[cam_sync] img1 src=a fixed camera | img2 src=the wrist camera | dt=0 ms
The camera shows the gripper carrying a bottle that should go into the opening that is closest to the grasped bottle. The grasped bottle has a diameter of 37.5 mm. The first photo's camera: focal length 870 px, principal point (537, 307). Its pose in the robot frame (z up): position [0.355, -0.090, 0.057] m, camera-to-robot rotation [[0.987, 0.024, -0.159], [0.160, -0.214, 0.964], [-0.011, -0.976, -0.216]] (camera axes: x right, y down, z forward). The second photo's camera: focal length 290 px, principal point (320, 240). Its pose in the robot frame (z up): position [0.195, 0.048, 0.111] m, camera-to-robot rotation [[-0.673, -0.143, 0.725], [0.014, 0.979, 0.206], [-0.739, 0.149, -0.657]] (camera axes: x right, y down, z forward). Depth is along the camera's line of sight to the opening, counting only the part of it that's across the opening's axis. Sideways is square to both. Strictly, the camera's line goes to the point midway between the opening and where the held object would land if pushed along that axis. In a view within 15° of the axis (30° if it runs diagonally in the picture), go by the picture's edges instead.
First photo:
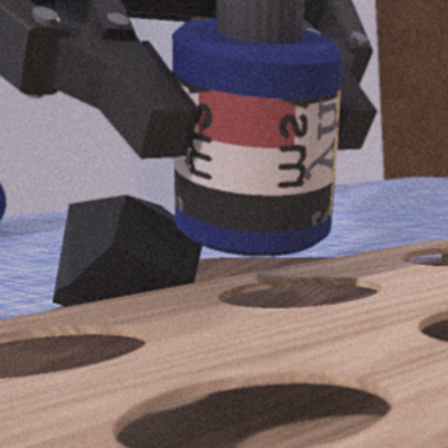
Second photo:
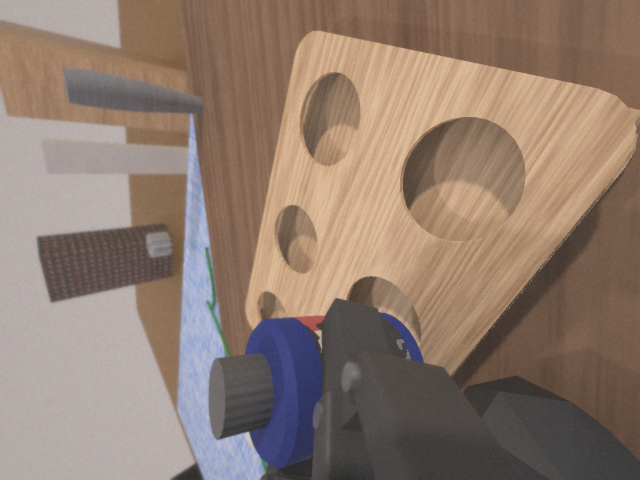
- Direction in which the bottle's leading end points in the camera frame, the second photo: [0.85, 0.08, 0.52]
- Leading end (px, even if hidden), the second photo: (387, 364)
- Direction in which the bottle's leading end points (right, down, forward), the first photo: [-0.16, 0.89, 0.43]
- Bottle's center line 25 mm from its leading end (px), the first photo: (257, 133)
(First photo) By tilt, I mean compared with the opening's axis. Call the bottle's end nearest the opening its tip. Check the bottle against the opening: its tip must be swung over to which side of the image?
Right
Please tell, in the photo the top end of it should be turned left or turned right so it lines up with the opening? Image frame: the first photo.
left
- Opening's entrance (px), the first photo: (301, 291)
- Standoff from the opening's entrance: 14.3 mm
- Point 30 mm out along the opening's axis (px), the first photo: (293, 168)
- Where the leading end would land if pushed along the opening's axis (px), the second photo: (408, 349)
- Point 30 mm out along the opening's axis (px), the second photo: (328, 348)
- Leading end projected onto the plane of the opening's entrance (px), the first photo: (259, 284)
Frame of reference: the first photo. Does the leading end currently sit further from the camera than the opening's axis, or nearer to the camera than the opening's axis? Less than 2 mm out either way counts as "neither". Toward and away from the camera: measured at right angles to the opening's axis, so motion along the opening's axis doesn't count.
Further
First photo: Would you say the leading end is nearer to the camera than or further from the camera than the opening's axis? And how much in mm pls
12.5 mm further
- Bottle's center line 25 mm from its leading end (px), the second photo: (330, 375)
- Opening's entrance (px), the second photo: (379, 320)
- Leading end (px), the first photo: (255, 229)
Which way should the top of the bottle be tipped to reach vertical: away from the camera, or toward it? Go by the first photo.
away
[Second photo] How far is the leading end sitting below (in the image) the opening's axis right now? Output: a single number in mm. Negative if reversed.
+15.2
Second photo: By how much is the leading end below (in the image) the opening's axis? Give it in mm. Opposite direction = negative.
+15.2
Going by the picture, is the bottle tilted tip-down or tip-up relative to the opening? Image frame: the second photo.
tip-down
